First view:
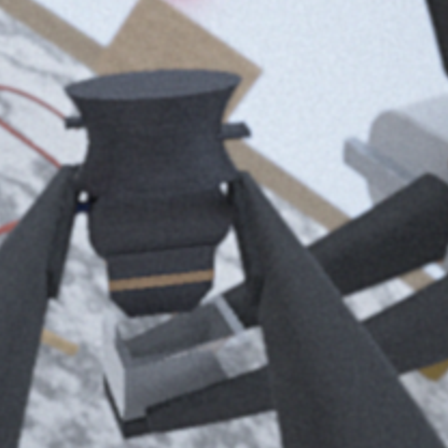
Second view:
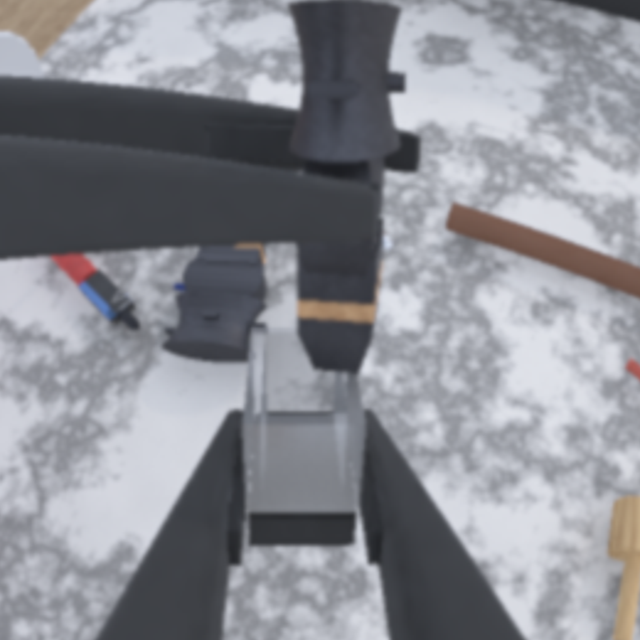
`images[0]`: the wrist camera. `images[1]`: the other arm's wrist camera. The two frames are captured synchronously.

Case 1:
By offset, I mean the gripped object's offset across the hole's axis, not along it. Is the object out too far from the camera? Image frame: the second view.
Yes
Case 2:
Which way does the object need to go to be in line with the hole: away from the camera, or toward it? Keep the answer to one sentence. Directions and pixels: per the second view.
It needs to go toward the camera.
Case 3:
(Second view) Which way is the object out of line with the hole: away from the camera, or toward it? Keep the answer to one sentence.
It is out of line away from the camera.
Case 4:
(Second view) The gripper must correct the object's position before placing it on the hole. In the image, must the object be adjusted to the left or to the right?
To the left
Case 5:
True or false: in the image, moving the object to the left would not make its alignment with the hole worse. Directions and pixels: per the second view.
True
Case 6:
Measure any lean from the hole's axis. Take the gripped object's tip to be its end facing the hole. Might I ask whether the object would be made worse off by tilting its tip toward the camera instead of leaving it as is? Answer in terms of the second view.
Yes
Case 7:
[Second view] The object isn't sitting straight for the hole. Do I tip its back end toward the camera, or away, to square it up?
Toward
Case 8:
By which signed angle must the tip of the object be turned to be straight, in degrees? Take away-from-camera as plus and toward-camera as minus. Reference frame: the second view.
+3.6°
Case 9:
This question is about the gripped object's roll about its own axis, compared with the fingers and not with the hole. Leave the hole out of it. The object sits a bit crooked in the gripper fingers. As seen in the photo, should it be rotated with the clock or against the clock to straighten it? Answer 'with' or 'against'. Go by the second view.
with
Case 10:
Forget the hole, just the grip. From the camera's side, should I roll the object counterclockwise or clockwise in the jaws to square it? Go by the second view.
clockwise
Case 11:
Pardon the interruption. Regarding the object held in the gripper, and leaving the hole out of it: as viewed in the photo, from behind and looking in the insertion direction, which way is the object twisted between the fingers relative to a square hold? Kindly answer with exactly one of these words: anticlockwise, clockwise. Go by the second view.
anticlockwise
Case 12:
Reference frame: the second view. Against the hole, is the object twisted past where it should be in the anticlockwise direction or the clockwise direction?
clockwise
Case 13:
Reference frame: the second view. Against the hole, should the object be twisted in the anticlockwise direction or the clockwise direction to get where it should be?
anticlockwise
